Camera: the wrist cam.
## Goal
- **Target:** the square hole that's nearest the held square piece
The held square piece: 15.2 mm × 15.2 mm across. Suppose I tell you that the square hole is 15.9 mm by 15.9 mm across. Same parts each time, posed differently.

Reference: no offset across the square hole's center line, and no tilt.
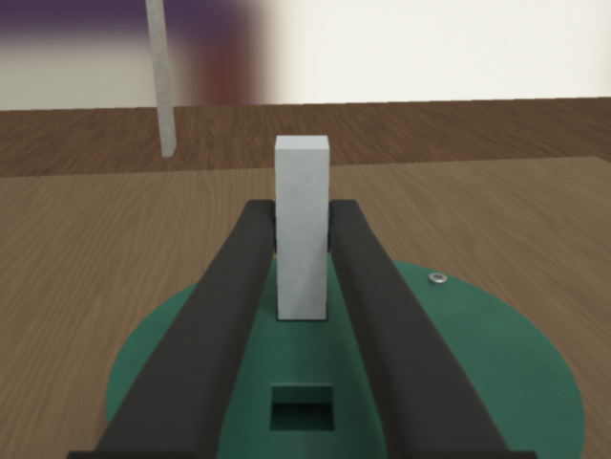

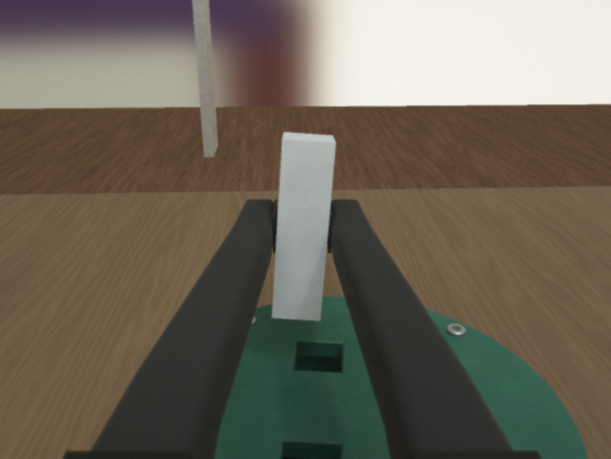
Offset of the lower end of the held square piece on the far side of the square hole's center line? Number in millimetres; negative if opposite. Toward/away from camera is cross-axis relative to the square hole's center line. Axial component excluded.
0

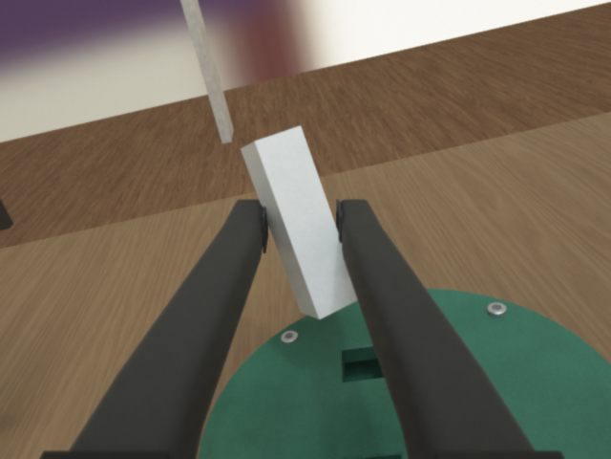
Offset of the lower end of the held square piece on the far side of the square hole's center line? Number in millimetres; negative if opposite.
-3

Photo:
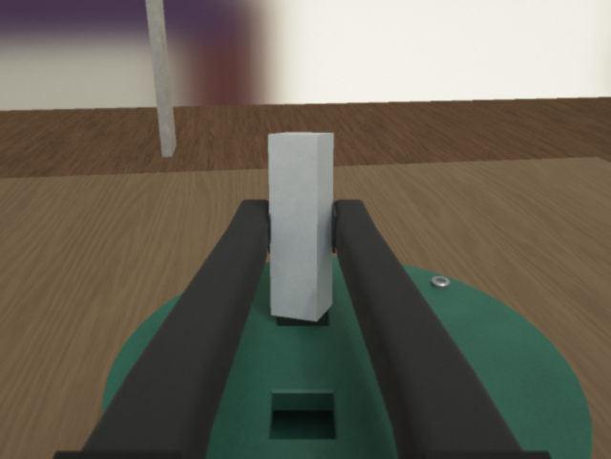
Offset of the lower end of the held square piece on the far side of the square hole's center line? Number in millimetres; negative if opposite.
-2

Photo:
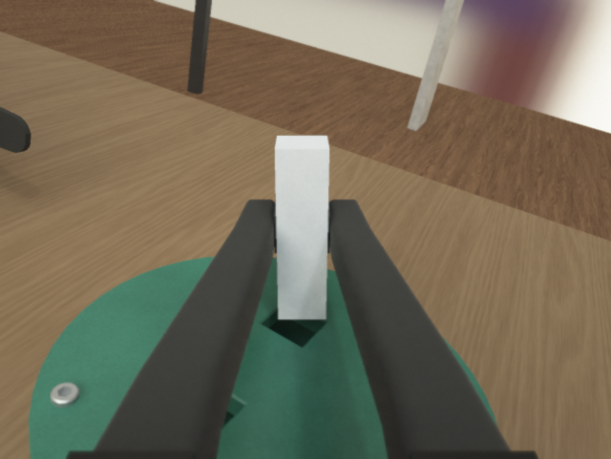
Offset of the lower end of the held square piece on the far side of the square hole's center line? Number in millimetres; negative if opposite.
4

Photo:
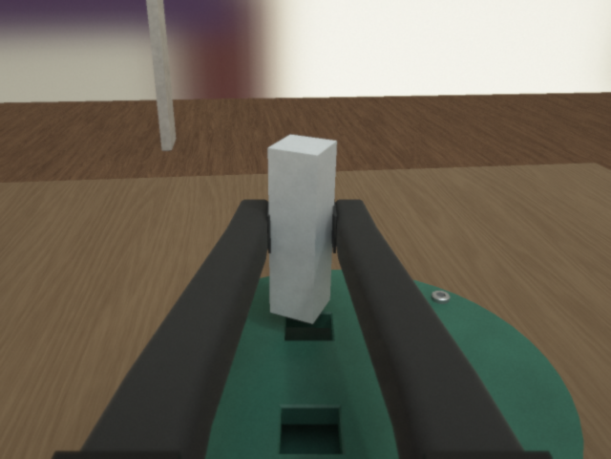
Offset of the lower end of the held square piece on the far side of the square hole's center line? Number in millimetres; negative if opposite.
0
